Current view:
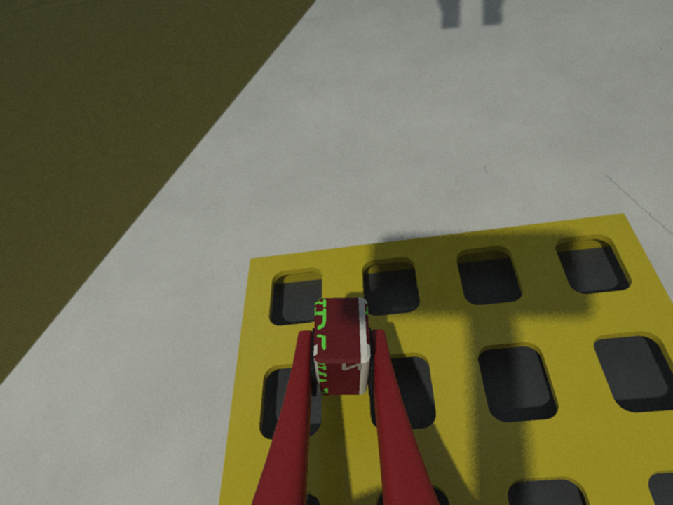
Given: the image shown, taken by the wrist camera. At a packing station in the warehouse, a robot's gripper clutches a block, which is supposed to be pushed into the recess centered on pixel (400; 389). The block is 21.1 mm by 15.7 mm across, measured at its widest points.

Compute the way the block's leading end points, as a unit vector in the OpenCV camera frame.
[0.01, 0.60, 0.80]
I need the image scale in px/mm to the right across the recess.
3.0
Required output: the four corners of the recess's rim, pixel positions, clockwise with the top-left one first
(366, 356), (427, 351), (438, 427), (371, 432)
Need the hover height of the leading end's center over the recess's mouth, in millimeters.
11.9
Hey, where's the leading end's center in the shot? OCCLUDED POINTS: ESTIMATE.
(342, 364)
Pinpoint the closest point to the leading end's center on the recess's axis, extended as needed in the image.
(397, 374)
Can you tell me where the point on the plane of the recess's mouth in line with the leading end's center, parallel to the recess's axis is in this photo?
(347, 380)
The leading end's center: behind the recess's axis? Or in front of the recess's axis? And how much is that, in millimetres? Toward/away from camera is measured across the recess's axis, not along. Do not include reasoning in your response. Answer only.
8.4 mm behind
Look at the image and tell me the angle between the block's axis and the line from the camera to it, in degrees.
24.1
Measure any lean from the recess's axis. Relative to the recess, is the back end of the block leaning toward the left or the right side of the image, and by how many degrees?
Toward the right side, 8.4 degrees
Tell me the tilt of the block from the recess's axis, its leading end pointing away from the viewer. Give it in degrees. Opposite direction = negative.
4.0
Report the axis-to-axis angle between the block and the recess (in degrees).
9.3
